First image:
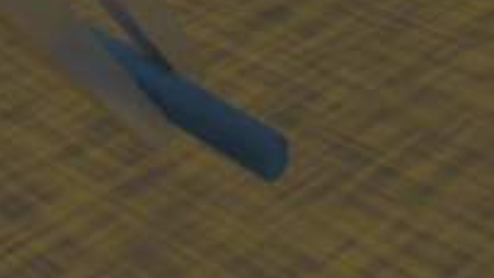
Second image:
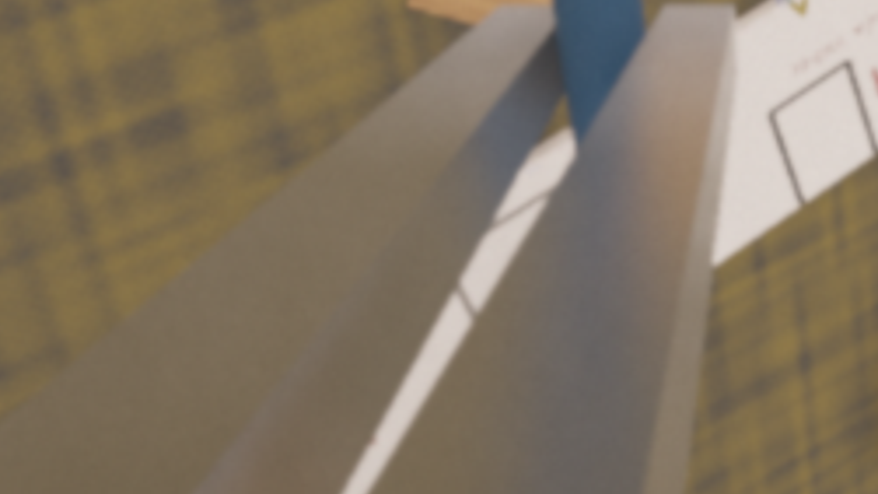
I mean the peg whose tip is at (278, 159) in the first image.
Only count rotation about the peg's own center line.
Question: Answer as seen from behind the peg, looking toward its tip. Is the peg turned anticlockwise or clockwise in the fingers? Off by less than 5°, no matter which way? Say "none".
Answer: anticlockwise

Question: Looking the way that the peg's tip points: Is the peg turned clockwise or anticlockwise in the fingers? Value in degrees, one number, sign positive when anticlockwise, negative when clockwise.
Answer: 17.7

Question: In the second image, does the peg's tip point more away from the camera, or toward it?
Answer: away

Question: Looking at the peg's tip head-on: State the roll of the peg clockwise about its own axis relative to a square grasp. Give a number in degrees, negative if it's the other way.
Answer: 17.7

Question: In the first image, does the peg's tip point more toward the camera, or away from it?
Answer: toward

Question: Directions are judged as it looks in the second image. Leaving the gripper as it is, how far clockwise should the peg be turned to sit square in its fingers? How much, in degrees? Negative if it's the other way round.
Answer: 17.7
